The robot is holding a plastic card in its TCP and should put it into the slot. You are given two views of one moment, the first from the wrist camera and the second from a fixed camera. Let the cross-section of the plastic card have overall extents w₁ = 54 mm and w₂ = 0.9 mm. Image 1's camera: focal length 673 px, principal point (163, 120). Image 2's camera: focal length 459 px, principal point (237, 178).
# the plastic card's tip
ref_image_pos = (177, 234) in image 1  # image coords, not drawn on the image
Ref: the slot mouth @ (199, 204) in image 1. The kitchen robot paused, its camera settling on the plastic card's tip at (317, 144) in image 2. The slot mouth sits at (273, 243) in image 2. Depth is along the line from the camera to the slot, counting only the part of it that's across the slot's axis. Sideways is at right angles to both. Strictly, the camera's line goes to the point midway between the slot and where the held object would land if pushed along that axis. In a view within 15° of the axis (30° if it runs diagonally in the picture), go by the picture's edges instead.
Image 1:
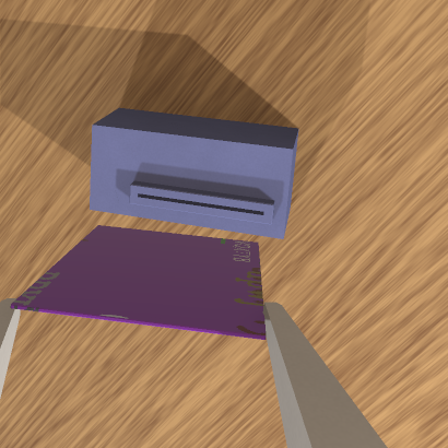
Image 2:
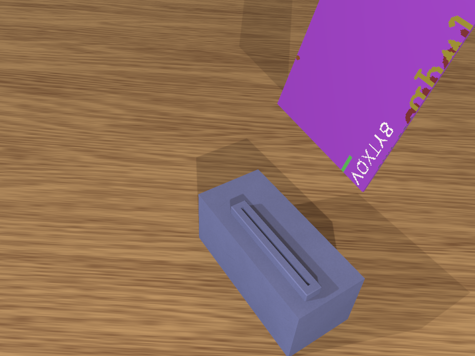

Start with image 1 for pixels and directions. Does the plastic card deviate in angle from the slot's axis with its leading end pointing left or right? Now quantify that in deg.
Left, 1°
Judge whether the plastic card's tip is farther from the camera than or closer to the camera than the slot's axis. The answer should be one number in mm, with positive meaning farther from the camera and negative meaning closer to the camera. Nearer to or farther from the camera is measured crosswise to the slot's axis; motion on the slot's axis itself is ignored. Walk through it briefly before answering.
Image 1: leading end at (177, 234), slot at (199, 204)
Image 2: leading end at (317, 144), slot at (273, 243)
Let g be the gap along the axis, d the offset away from image 1's camera, and s the offset to the right in image 1
s ≈ -1.1 mm
In image 1 it looks 12.6 mm out along the axis: 0.39 g + 0.92 d = 12.6
In image 2 it looks 41.3 mm out along the axis: 0.63 g - 0.25 d - 0.74 s = 41.3
Solving: g = 59.7 mm, d = -11.6 mm
Answer: -11.6
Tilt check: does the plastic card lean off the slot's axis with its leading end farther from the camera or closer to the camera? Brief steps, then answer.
If it were straight, the plastic card would be seen about 26° from end-on
It's seen about 13° from end-on
Its back end leans 26 - 13 = 13° closer to the camera, so its leading end points farther from the camera
Answer: Farther
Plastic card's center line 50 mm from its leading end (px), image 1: (157, 275)
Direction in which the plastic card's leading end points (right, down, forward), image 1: [0.12, -0.04, 0.99]
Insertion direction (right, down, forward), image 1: [0.25, -0.22, 0.94]
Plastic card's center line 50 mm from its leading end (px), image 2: (376, 30)
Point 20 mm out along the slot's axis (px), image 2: (277, 215)
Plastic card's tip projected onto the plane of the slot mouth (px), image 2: (296, 239)
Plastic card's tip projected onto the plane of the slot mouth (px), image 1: (210, 180)
